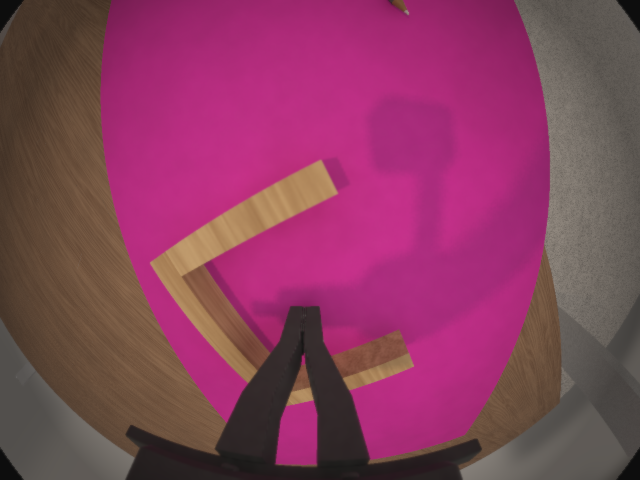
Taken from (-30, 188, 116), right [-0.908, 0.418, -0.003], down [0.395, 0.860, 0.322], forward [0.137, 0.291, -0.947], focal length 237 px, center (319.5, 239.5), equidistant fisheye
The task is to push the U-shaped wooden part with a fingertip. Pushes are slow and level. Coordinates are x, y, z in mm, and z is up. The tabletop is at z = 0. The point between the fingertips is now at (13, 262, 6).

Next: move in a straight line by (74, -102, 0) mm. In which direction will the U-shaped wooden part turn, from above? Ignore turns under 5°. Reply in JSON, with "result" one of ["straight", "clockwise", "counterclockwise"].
{"result": "counterclockwise"}
